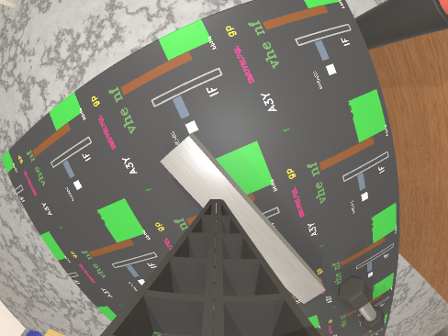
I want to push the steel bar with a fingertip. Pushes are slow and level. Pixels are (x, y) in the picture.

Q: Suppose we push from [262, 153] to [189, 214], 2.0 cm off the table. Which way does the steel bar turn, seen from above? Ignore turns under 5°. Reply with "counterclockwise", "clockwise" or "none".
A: counterclockwise
